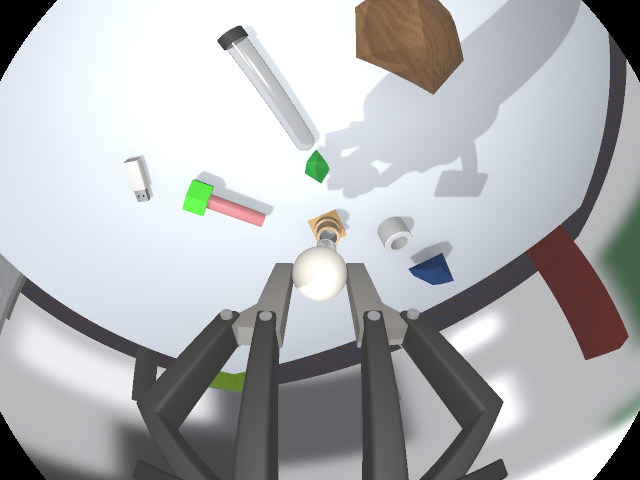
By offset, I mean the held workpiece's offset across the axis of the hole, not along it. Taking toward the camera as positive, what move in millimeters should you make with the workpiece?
-10 mm
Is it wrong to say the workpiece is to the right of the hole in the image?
Yes
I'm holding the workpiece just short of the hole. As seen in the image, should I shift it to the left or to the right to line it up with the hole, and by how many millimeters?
To the right, 2 mm
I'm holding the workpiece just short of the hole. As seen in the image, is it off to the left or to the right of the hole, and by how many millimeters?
To the left, 2 mm
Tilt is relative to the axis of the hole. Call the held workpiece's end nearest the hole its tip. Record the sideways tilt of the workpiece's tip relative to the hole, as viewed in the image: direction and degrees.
Right, 7°
